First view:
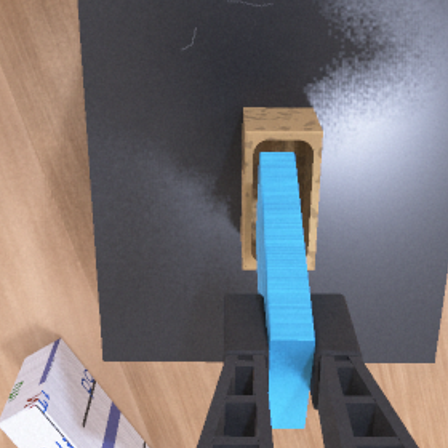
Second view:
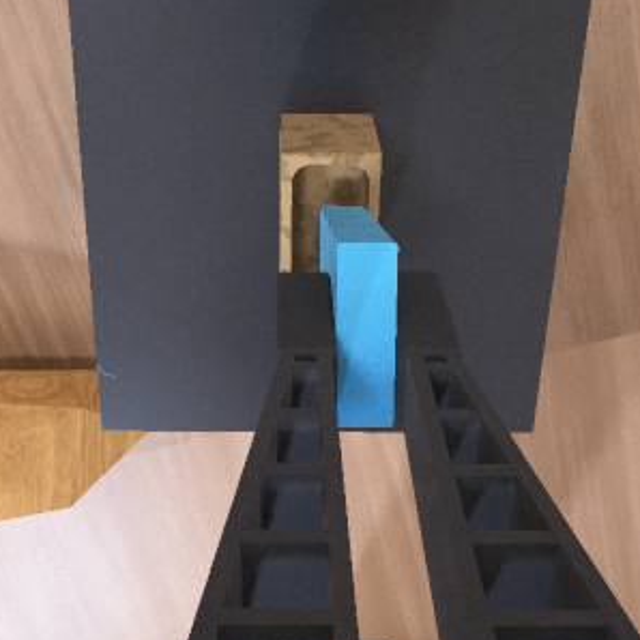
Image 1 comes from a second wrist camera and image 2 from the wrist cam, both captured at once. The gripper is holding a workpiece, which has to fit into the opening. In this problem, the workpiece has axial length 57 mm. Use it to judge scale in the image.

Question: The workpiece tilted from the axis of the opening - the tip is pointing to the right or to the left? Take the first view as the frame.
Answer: right
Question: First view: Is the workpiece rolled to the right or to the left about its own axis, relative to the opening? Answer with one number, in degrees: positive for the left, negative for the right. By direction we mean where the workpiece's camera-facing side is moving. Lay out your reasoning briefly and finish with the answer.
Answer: Across its tip, its midline runs from (257, 197) to (291, 197)
Matched to the opening, that would run from (257, 197) to (291, 197)
So it's rolled about 0°
So: 0
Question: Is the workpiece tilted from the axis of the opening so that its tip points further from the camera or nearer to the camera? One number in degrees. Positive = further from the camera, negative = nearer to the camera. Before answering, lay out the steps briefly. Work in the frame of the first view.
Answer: If it were straight, the workpiece would be seen about 19° from end-on
It's seen about 37° from end-on
Its tail end leans 37 - 19 = 18° further from the camera, so its tip points nearer to the camera
So: -18
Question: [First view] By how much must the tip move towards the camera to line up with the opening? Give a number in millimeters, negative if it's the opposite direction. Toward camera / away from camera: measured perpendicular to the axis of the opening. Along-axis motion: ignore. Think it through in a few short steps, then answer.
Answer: The first view: tip at (274, 197), opening at (281, 204)
The second view: tip at (341, 273), opening at (328, 243)
Let g be the gap along the axis, d the offset away from the first view's camera, and s the offset to the right in the first view
s ≈ -1.4 mm
In the first view it looks -1.7 mm out along the axis: 0.34 g + 0.94 d + 0.01 s = -1.7
In the second view it looks 5.6 mm out along the axis: 0.41 g - 0.91 d + 0.07 s = 5.6
Solving: g = 5.5 mm, d = -3.8 mm
So: -3.8
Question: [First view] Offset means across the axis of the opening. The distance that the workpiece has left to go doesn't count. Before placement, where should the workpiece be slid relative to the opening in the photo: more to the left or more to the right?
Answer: It should be slid more to the right.
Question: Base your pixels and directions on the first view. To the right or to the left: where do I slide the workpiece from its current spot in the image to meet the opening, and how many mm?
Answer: To the right, 1.4 mm
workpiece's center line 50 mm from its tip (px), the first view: (286, 358)
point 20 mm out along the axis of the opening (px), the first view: (287, 235)
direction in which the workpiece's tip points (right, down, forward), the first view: [0.00, -0.71, 0.71]
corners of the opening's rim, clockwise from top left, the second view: (292, 164), (370, 164), (363, 317), (290, 317)
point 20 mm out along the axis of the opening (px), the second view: (333, 292)
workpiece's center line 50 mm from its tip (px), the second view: (361, 326)
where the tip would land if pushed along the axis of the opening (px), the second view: (339, 260)
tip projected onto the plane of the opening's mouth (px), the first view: (273, 190)
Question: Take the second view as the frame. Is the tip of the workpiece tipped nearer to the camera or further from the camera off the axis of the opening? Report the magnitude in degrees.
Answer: further, 17°
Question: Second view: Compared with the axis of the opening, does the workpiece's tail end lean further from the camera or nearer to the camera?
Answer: nearer
